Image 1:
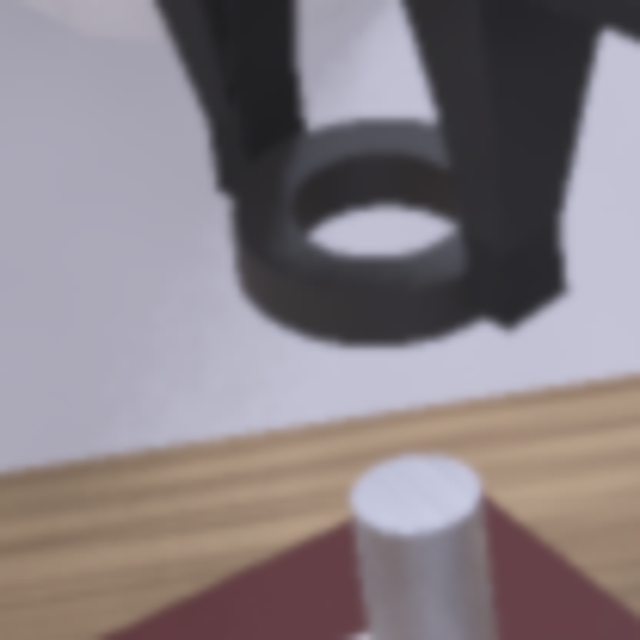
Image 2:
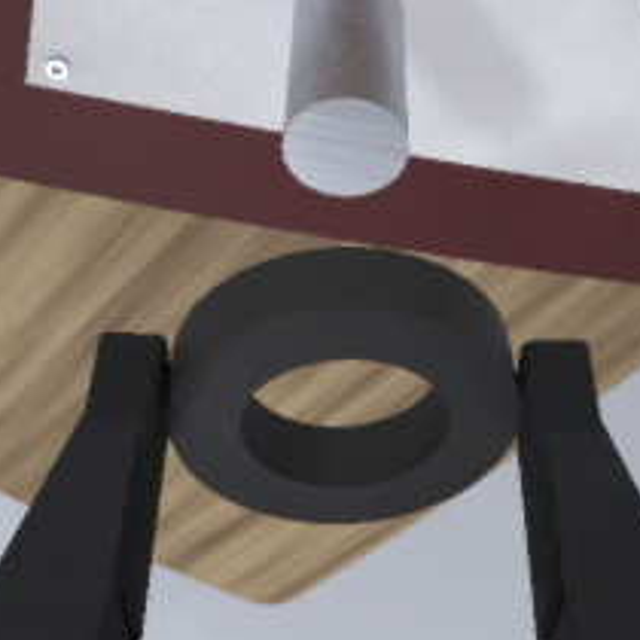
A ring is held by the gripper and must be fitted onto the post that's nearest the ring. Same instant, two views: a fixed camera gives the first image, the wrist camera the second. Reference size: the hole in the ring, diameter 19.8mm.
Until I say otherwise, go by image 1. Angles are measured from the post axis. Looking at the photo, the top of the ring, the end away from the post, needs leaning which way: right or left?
left
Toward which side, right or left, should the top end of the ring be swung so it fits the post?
left
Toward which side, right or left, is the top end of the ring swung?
right
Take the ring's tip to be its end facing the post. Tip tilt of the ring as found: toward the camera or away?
As found, the tip is tilted 2° away from the camera.
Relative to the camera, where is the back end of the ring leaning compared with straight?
Toward the camera
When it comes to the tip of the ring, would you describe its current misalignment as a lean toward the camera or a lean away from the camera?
Away
